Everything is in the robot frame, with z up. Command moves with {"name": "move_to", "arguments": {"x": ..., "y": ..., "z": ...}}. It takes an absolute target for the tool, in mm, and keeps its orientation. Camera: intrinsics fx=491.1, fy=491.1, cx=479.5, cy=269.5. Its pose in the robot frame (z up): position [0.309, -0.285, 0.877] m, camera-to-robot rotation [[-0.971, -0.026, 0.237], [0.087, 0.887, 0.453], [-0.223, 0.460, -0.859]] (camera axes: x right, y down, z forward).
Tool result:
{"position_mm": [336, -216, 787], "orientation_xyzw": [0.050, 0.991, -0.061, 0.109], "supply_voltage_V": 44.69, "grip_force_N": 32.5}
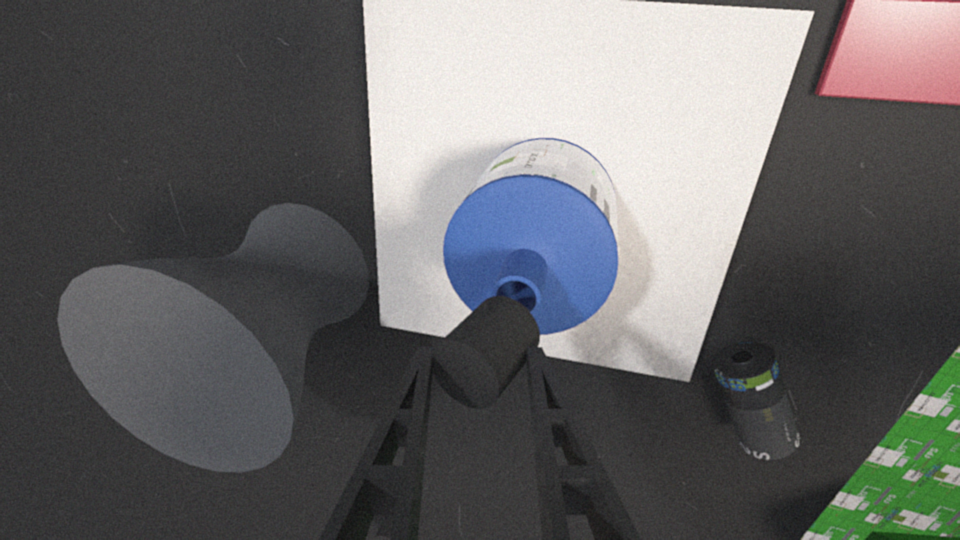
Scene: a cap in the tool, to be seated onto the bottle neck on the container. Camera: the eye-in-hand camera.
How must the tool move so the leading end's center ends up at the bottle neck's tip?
{"name": "move_to", "arguments": {"x": 335, "y": -219, "z": 778}}

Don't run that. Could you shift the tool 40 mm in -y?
{"name": "move_to", "arguments": {"x": 336, "y": -256, "z": 787}}
